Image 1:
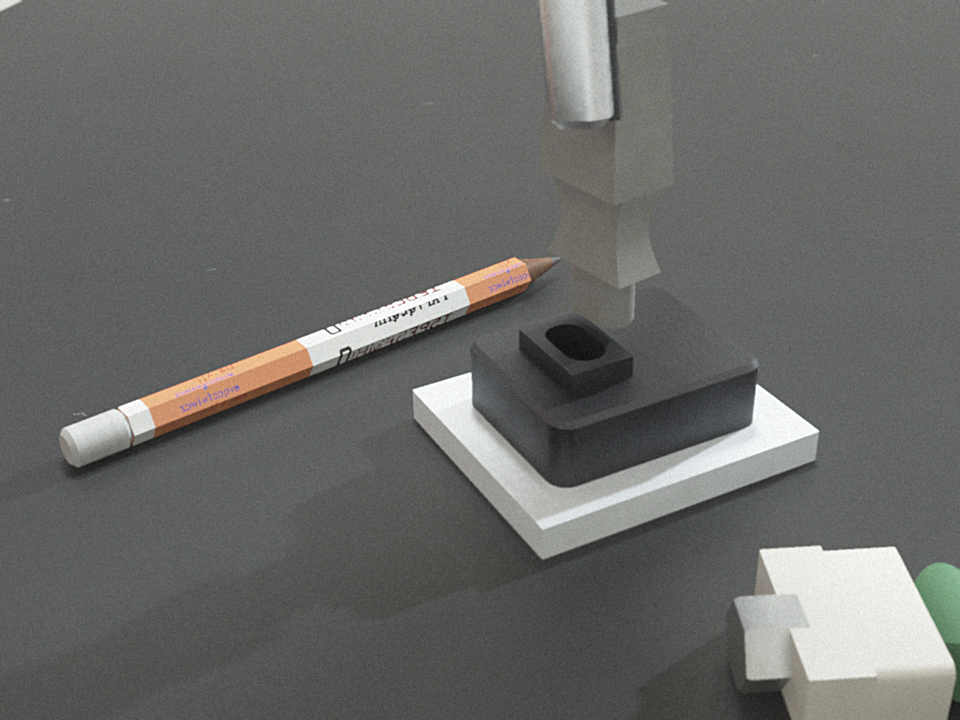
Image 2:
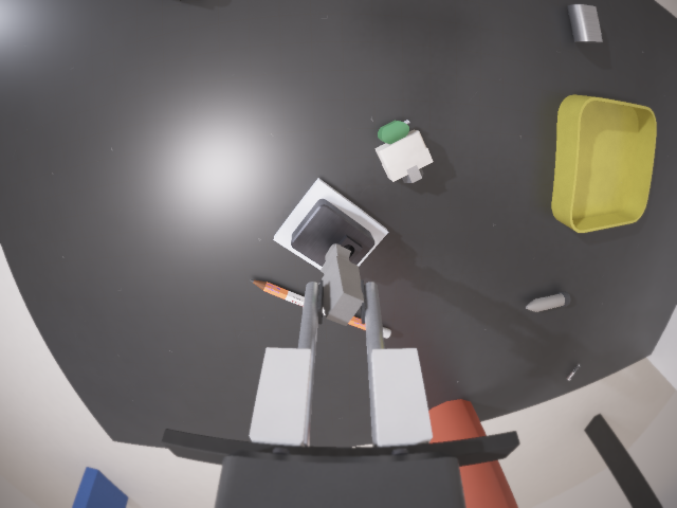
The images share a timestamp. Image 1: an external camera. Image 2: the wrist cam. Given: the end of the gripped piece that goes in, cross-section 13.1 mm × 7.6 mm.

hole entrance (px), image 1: (575, 342)
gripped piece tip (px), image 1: (601, 313)
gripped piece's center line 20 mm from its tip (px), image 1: (604, 212)
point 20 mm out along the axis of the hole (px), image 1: (577, 241)
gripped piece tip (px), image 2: (333, 252)
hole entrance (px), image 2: (345, 253)
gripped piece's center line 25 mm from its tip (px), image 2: (337, 273)
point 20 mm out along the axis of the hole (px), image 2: (349, 269)
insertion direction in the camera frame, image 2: [-0.11, -0.44, 0.89]
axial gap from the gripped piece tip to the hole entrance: 0.25 cm
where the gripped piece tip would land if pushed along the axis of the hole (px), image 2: (333, 251)
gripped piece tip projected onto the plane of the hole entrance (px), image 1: (601, 325)

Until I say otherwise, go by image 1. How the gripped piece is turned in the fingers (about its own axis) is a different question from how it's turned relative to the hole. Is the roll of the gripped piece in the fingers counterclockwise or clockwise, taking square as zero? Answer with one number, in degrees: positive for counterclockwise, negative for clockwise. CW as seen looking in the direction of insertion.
-30

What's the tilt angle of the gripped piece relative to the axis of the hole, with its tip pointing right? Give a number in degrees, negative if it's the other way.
0

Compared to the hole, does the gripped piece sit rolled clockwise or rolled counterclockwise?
counterclockwise

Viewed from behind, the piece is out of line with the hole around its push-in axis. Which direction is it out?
Counterclockwise

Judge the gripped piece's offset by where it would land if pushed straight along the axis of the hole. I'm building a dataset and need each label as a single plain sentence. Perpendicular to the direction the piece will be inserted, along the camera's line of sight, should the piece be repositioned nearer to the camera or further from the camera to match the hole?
It should be repositioned nearer to the camera.

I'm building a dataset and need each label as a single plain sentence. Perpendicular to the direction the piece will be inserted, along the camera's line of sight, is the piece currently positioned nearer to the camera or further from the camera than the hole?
It is positioned further from the camera.

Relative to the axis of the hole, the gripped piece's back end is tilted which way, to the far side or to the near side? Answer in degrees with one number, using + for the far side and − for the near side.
1
